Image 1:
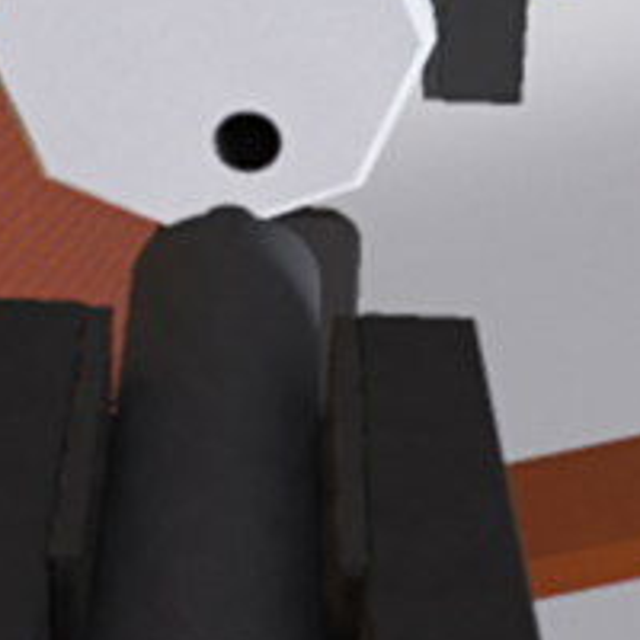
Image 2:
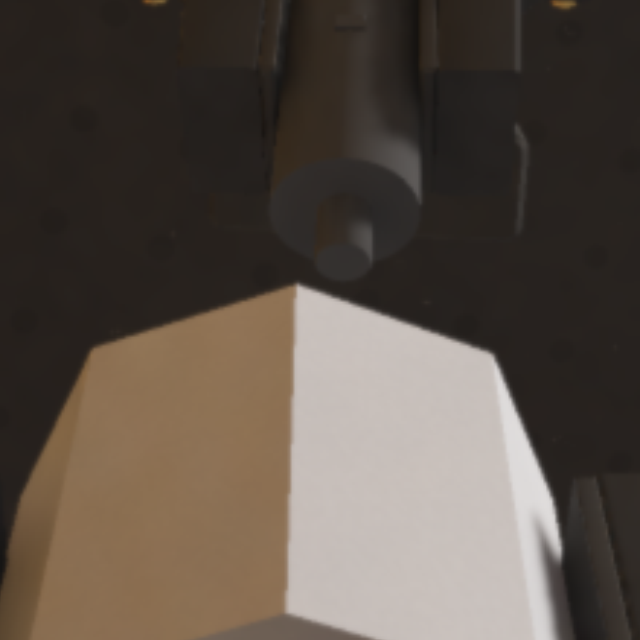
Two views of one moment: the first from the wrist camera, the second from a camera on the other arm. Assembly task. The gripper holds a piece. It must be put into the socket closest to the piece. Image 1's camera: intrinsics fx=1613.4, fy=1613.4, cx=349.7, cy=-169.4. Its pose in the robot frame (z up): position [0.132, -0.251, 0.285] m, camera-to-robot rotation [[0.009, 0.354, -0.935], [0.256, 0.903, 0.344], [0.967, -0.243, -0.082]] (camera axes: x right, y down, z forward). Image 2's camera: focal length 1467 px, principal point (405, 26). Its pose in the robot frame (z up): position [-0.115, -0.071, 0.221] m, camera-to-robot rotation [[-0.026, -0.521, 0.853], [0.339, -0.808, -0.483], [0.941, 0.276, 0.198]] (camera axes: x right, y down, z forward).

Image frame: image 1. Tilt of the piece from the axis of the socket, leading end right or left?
left

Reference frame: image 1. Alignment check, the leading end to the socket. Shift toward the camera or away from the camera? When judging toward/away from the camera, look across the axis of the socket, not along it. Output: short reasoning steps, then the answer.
Leading end at (228, 227), socket at (247, 142)
Gap along the axis ≈ 24.7 mm
Pushed straight in, it lands at (246, 106)
Its miss has a component of 35.2 px toward the camera
Scale that way ≈ 8.4 px/mm
Offset = 35.2 / 8.4 = 4.2 mm
Final answer: away

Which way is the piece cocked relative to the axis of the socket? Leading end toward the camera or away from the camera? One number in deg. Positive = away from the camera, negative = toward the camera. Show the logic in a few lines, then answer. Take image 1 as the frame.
Leading end at (228, 227)
30 mm back along its center line: (212, 498)
If it were straight, that would be at (197, 439)
The difference has a component of 61.7 px away from the camera
At about 11.16 px/mm, that's 61.7 / 11.16 = 5.5 mm
Its rear end leans asin(5.5 / 30) = 11° that way, so its leading end points toward the camera
Final answer: -11

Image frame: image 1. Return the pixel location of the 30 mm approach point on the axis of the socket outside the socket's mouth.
(225, 300)

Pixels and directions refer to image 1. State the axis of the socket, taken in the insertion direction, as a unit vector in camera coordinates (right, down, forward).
[0.01, -0.29, 0.96]

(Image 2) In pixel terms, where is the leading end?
(342, 262)

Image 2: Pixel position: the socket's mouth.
(348, 390)

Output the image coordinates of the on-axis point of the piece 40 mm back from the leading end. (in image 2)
(353, 28)

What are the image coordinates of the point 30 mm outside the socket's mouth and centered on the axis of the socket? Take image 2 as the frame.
(344, 201)

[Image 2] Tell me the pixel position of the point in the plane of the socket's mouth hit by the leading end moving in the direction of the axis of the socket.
(345, 426)

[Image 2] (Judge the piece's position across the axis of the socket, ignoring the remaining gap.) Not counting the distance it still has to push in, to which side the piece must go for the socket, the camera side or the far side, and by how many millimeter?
To the camera side, 4.2 mm.
